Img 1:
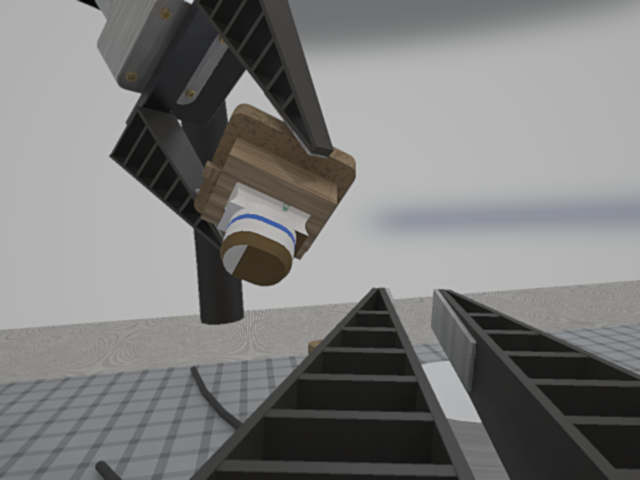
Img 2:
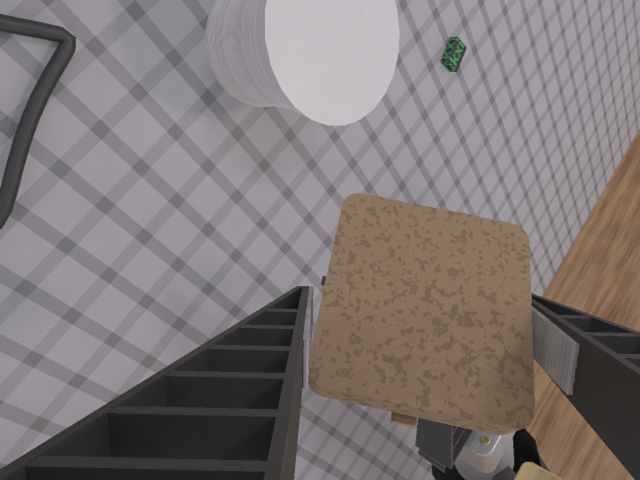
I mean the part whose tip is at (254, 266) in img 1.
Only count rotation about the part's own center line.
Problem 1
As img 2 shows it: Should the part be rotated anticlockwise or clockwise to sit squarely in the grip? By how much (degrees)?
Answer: 10° anticlockwise
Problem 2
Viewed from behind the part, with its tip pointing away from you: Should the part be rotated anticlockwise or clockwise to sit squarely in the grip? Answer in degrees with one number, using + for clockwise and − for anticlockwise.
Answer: -10
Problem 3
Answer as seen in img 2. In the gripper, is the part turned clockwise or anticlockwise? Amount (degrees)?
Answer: 10° clockwise
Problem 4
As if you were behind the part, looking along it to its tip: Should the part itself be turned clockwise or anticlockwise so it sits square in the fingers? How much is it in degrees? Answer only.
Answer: 10° anticlockwise
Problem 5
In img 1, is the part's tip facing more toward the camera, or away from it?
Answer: Toward
